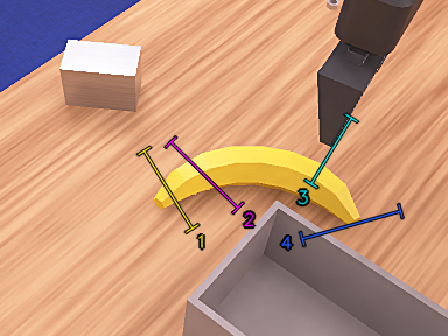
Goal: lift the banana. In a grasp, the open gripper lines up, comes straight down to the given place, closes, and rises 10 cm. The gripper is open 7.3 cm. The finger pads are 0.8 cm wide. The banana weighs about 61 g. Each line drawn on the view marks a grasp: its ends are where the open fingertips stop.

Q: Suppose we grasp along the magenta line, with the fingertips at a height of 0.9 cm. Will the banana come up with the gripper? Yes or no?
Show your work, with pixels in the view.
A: Open fingertips: (170, 142) and (237, 208)
Way in: clear.
The fingers overlap it by 1.6 cm from their tips.
Width at the pads: 3.1 cm
Once gripped, the pads press on it about 10° from head-on.
Weight: about 61 g
Center of mass: (258, 176), 3.7 cm horizontally from the middle of where it's gripped
The pads can hold that.
Answer: Yes
